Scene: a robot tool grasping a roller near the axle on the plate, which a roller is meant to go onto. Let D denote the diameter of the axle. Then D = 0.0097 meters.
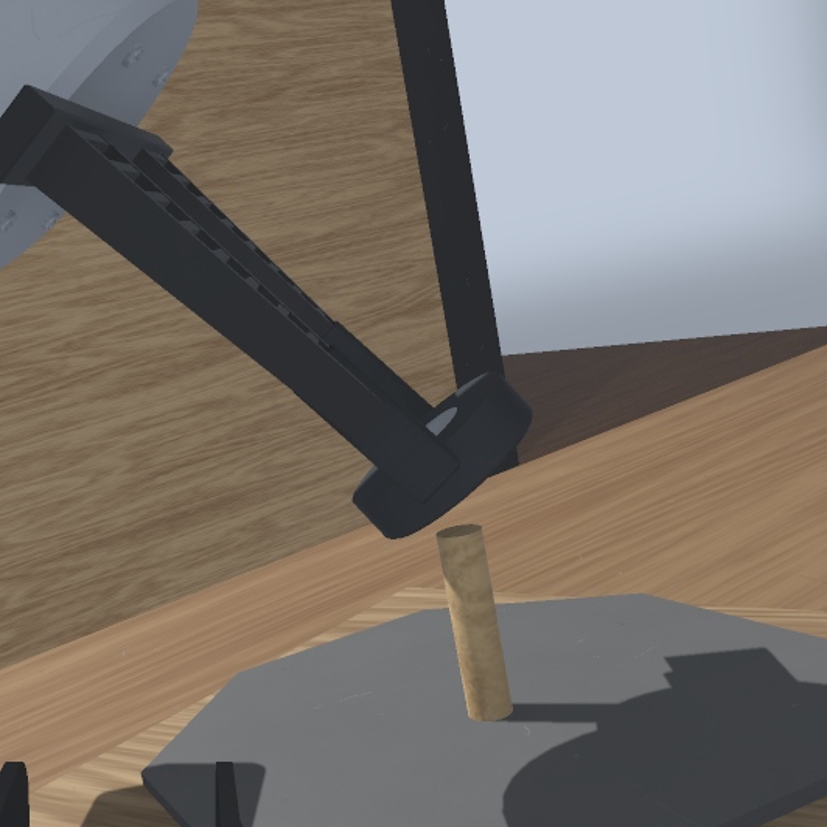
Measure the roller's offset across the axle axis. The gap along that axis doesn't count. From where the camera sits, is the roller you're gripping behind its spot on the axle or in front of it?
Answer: In front

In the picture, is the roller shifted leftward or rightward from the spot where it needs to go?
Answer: It's shifted rightward.

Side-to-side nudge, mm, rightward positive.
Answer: -1.9 mm

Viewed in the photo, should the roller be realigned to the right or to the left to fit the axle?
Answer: Left

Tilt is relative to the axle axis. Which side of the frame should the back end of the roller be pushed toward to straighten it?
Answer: Right
